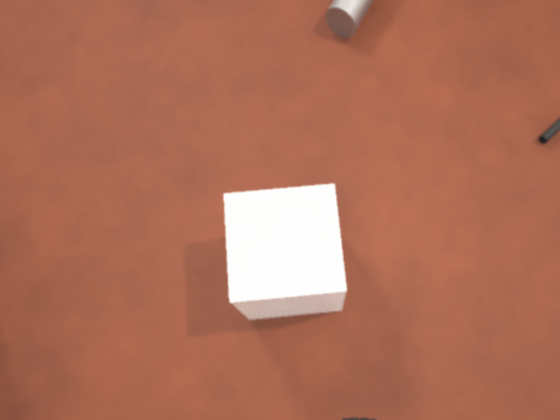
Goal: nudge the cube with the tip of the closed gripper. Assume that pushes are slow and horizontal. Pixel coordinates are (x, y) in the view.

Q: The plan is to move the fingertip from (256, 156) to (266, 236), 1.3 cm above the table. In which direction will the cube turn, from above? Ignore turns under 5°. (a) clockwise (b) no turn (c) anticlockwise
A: c
